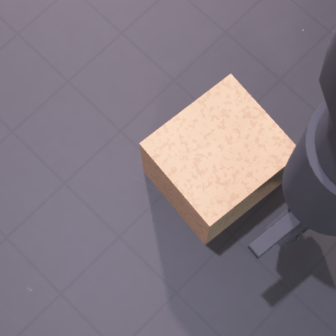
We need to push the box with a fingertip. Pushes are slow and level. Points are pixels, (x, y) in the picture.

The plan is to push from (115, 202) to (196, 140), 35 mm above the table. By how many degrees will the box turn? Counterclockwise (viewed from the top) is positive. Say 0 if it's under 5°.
-37
